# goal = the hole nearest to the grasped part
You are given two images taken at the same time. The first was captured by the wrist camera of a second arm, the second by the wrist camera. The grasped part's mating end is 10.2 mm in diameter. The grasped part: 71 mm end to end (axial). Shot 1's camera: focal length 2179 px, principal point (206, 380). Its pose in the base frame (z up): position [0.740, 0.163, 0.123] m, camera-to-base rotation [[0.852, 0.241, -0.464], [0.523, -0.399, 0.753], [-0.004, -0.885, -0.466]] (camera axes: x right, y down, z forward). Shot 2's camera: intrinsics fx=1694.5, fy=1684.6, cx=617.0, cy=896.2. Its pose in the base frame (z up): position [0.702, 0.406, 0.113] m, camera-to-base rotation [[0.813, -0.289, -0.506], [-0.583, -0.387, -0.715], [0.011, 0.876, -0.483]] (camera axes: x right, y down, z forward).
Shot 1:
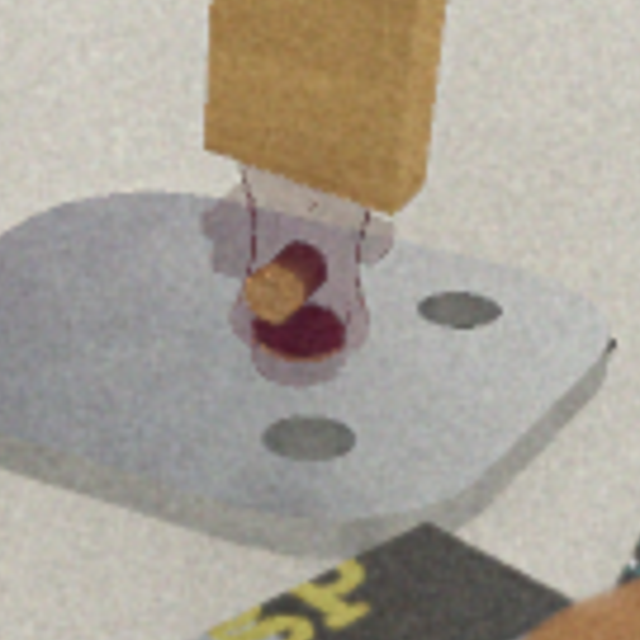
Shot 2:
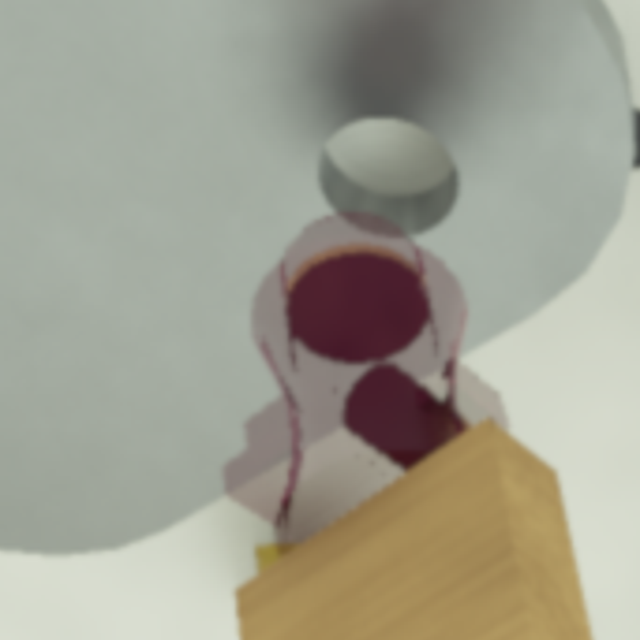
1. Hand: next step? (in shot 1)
Tilt the grasped part's rear end 3.0 degrees left and 9.2 degrees farther from the camera, pivoting on its tip. Shift the grasped part 1.5 mm right and 1.8 mm closer to the camera. Then push it straight in.
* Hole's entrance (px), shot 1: (308, 438)
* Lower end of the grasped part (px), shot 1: (296, 360)
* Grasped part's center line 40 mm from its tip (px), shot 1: (324, 34)
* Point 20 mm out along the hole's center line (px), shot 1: (312, 274)
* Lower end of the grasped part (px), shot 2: (352, 268)
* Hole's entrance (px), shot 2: (388, 180)
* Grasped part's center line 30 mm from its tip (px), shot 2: (402, 595)
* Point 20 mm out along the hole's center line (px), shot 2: (373, 375)
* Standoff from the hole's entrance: 8.7 mm
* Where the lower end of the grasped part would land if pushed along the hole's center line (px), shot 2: (359, 187)
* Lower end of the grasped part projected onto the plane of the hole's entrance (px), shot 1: (295, 430)
